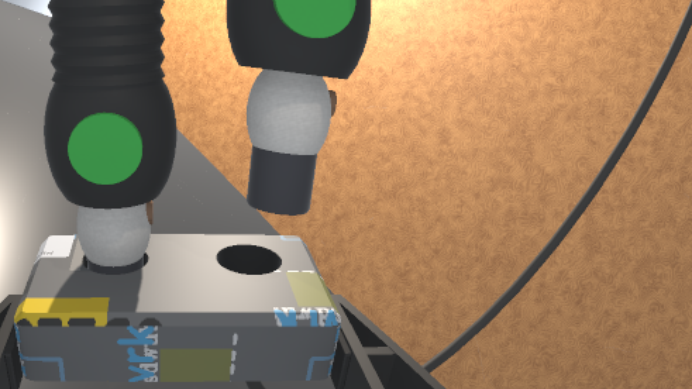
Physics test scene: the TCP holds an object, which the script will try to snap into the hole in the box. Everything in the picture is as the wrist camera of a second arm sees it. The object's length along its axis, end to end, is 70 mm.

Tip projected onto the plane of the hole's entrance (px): (270,281)
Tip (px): (277,206)
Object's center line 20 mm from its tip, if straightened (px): (285,111)
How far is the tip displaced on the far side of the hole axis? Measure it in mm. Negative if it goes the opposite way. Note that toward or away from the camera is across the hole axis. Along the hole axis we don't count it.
-10
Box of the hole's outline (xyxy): [217, 245, 280, 274]
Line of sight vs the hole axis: 63 degrees
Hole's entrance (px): (249,259)
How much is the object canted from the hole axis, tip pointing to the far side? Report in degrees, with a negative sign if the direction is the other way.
-7
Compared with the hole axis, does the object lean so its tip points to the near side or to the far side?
Near side
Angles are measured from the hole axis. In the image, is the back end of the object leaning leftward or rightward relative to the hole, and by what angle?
Rightward, 2°
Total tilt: 8 degrees
